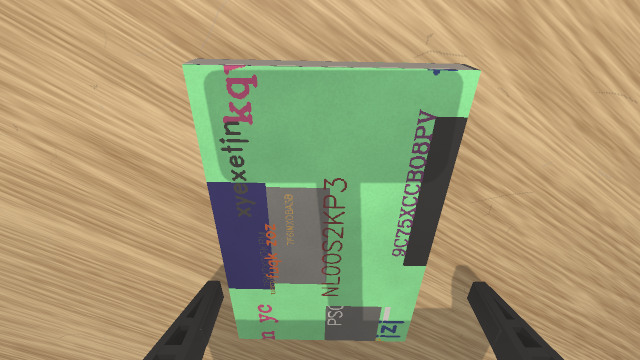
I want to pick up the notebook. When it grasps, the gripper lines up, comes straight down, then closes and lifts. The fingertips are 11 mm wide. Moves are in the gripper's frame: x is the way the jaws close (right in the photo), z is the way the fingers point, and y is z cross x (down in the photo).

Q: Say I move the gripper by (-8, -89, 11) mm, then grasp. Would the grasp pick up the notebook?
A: Yes

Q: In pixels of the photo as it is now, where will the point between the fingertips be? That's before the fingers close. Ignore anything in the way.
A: (328, 70)

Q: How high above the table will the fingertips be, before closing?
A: 6 mm
